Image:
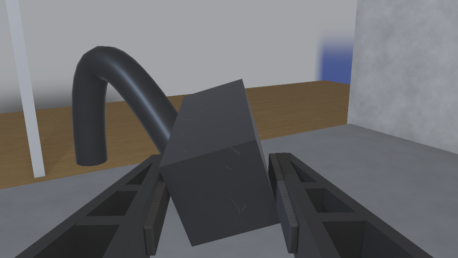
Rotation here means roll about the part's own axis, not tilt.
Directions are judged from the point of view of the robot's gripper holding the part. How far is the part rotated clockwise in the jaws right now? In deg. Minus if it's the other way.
-17
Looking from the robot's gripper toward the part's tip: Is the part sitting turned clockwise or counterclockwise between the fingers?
Counterclockwise
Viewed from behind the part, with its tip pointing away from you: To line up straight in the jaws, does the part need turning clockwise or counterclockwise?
Clockwise
